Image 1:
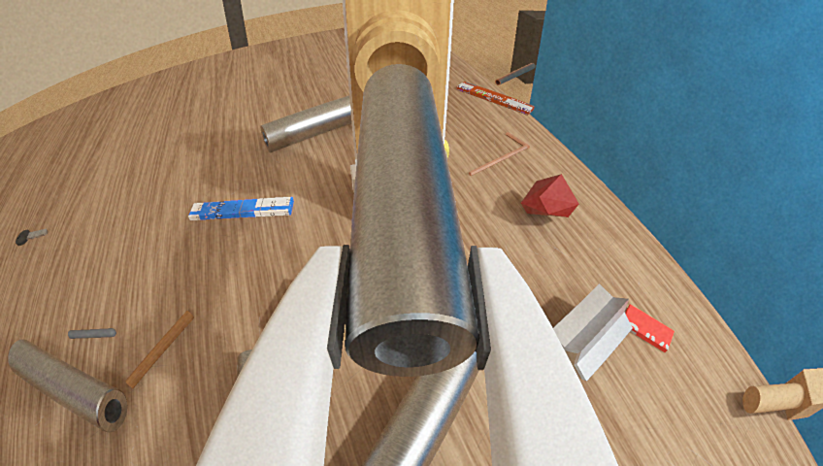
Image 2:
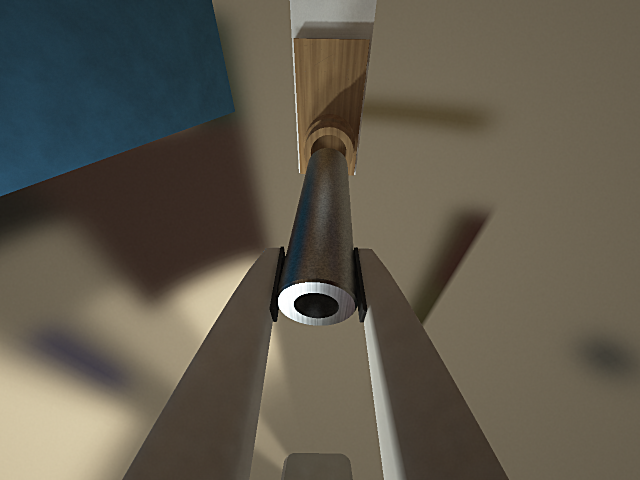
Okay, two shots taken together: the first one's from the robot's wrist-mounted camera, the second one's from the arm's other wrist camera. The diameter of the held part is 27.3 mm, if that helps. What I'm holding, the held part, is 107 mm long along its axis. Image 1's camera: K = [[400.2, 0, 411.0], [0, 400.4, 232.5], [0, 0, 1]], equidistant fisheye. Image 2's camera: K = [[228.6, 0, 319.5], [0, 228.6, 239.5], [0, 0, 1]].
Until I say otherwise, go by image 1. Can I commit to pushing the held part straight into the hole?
Yes. It's lined up and straight, so guide it straight in.
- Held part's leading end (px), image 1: (398, 95)
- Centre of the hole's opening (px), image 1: (397, 70)
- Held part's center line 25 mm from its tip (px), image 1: (399, 128)
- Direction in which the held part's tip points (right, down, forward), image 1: [-0.05, -0.73, 0.69]
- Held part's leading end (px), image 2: (327, 168)
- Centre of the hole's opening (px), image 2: (328, 153)
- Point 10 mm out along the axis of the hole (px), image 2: (328, 158)
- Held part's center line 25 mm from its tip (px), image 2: (326, 186)
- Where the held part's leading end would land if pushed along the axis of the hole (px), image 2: (328, 153)
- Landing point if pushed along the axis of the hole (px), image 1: (397, 70)
